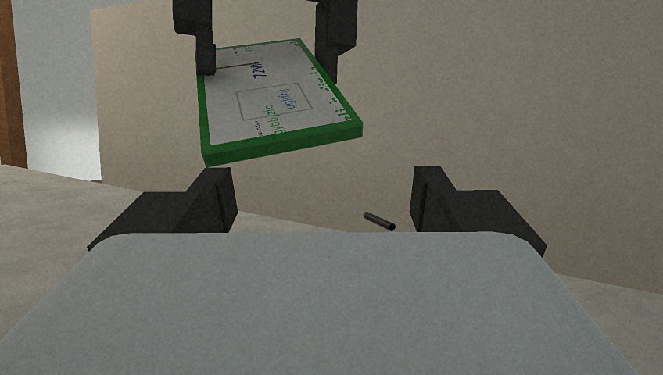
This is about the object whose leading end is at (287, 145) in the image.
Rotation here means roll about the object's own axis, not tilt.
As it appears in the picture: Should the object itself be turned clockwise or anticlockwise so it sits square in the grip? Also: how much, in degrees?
15 deg clockwise
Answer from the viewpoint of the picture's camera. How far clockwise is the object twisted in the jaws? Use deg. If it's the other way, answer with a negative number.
-15
